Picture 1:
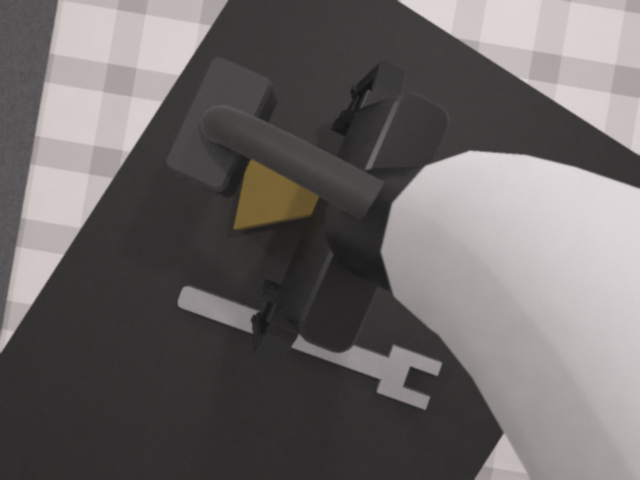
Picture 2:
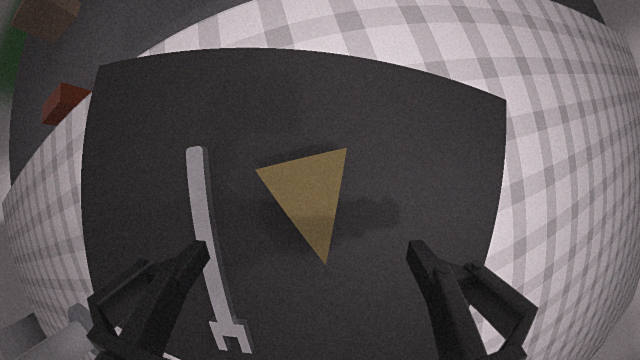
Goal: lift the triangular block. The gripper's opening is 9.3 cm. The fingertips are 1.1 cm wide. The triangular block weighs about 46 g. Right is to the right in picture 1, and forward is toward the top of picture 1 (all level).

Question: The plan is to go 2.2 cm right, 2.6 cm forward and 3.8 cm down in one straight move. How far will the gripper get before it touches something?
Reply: All the way
